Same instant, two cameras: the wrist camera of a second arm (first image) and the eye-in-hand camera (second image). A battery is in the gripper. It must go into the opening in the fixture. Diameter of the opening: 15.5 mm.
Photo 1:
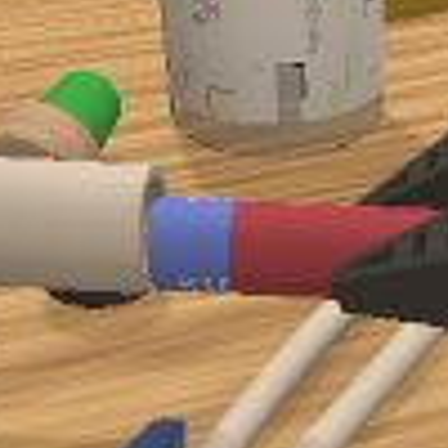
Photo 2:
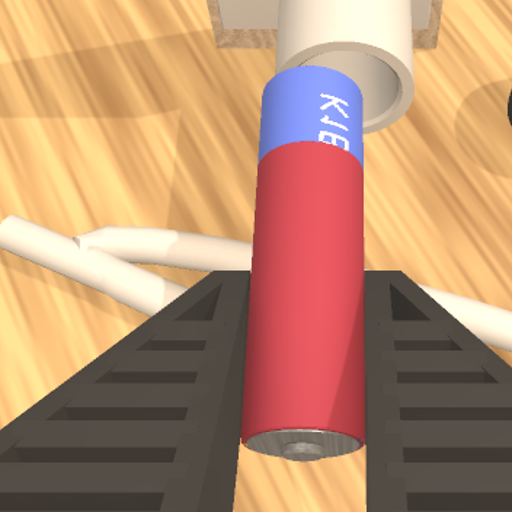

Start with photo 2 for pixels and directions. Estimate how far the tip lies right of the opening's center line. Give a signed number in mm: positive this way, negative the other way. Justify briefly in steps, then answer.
Tip at (312, 99), opening at (344, 92)
Gap along the axis ≈ 1.2 mm
Pushed straight in, it lands at (312, 92)
Its miss has a component of 31.6 px left
Scale that way ≈ 6.99 px/mm
Offset = 31.6 / 6.99 = 4.5 mm
So: -4.5
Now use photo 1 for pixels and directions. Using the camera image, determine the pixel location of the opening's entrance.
(156, 230)
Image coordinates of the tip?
(156, 243)
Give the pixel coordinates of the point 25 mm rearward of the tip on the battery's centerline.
(317, 251)
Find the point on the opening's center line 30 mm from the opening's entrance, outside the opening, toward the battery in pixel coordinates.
(345, 239)
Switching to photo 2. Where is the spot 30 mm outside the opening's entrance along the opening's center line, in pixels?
(343, 280)
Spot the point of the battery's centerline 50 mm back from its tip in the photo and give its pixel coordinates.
(303, 445)
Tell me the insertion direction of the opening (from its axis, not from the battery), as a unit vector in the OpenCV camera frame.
[0.00, -0.91, 0.41]
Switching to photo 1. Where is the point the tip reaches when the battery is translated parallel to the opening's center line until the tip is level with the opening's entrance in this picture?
(149, 243)
